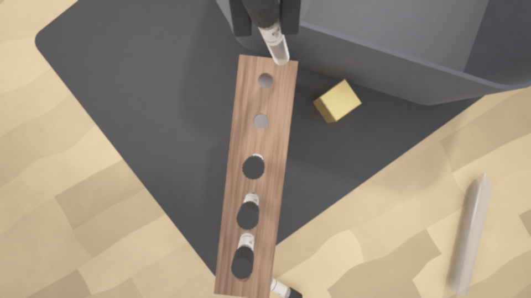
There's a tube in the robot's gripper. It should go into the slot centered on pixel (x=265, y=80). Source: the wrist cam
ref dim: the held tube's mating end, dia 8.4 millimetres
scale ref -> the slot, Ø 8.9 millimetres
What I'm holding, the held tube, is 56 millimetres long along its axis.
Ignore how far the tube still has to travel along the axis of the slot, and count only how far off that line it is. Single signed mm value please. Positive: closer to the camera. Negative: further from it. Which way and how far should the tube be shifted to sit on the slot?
10.7

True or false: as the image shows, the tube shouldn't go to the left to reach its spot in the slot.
False

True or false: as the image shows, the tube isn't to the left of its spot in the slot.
True

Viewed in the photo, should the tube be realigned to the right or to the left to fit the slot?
Left

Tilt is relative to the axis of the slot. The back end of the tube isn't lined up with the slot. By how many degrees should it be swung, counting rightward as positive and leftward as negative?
+11°

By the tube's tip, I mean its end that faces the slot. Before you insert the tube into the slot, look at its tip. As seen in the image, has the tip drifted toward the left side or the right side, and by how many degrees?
The right side, 11 degrees
